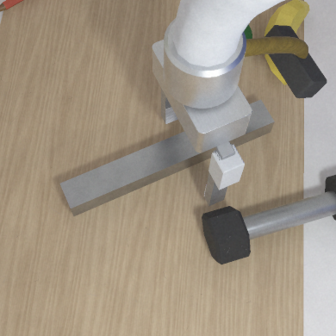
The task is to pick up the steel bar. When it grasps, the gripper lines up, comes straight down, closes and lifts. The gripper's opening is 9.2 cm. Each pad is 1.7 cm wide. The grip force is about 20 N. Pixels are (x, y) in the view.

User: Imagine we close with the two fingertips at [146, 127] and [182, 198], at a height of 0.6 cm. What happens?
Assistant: It's held firmly, and lifts cleanly.
